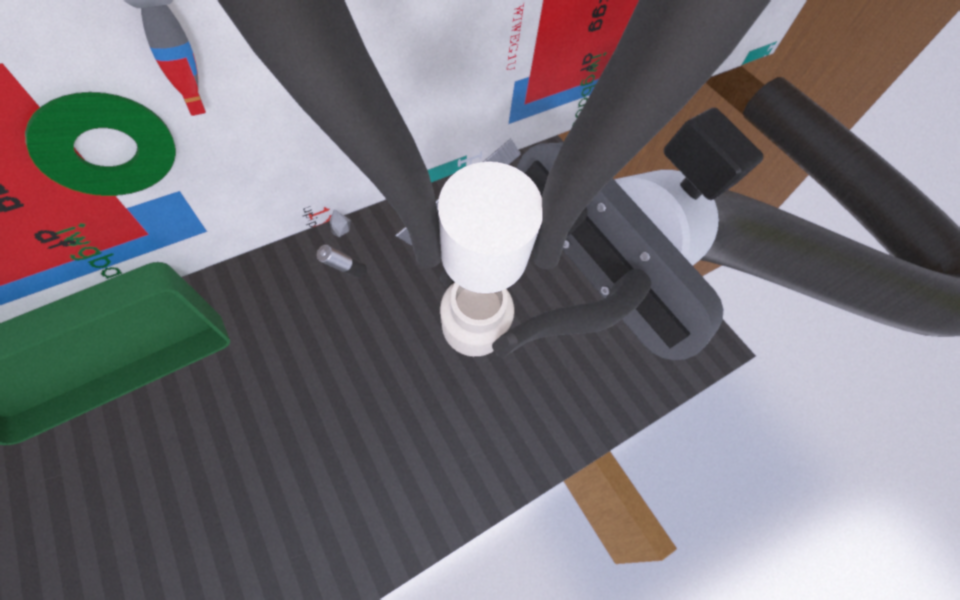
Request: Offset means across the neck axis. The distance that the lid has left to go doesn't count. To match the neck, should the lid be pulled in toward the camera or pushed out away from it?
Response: Pulled in
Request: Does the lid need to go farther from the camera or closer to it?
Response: Closer to the camera, by 4 mm.
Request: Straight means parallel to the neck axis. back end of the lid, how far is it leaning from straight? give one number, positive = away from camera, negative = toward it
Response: +2°
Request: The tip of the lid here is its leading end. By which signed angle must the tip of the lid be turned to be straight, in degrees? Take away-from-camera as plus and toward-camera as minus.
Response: +2°
